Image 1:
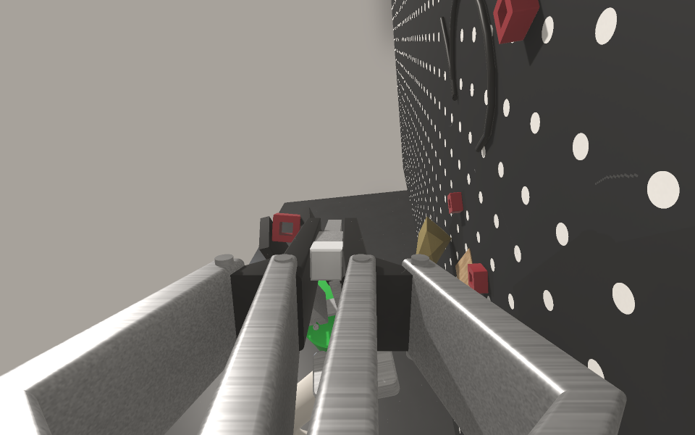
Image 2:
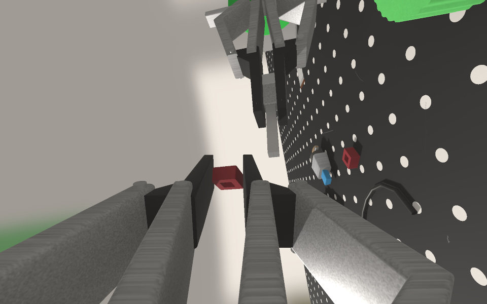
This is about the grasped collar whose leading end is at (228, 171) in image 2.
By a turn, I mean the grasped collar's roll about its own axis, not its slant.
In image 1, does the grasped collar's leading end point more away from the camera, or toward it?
Toward
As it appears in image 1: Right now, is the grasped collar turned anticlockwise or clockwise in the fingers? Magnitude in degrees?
19° clockwise
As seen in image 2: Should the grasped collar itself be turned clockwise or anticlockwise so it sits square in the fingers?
Clockwise
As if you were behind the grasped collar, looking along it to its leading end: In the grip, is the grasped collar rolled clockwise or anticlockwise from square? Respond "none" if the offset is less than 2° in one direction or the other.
Anticlockwise
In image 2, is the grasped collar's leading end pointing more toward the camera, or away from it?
Away
